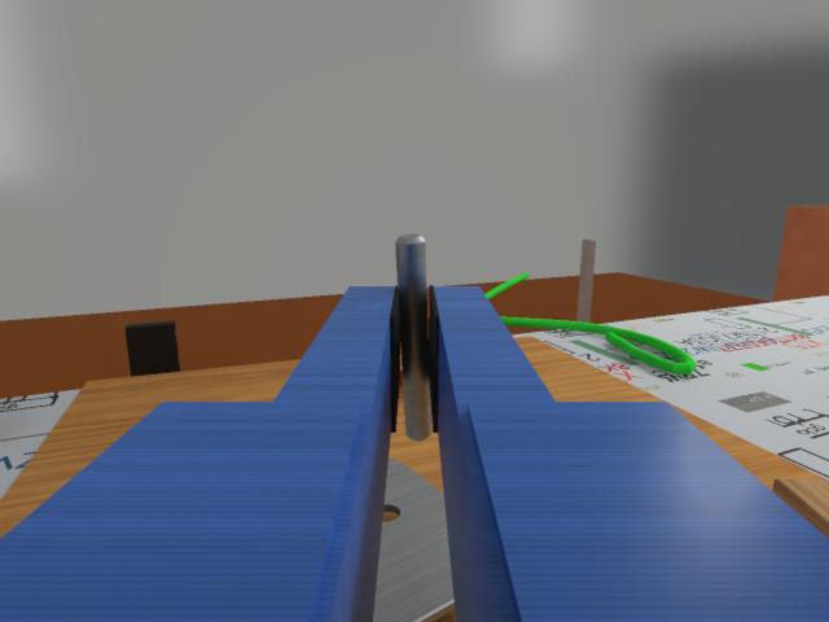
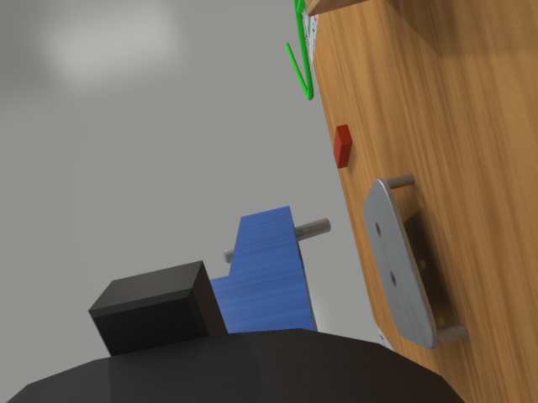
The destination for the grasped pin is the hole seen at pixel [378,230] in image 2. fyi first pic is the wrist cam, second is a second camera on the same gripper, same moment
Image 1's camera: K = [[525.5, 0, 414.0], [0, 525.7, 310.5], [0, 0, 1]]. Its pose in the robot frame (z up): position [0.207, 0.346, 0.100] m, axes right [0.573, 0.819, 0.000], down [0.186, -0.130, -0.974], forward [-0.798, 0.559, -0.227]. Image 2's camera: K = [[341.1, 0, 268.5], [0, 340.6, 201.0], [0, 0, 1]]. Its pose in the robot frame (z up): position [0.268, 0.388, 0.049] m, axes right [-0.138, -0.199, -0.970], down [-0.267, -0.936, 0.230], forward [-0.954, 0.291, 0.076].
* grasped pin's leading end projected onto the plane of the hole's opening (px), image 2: (375, 213)
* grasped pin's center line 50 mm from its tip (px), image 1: (410, 251)
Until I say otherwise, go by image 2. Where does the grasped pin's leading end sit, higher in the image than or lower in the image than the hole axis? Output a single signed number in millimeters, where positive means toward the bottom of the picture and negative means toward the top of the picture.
-8.2
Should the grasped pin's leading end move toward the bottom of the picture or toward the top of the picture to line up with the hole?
down
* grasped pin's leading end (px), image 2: (329, 223)
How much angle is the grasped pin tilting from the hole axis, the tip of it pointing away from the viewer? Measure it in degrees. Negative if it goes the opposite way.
+5
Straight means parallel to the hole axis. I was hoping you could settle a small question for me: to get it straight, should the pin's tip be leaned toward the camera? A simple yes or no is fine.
Yes
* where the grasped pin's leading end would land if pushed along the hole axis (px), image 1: (418, 511)
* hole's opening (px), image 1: (386, 512)
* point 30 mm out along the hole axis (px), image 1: (385, 410)
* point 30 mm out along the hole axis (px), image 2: (318, 243)
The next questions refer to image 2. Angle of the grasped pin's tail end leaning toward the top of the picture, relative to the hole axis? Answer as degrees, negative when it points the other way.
-5
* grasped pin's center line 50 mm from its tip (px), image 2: (231, 255)
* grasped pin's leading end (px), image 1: (418, 435)
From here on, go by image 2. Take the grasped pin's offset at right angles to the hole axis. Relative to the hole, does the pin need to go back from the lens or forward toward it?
Back from the lens, 3.2 mm.
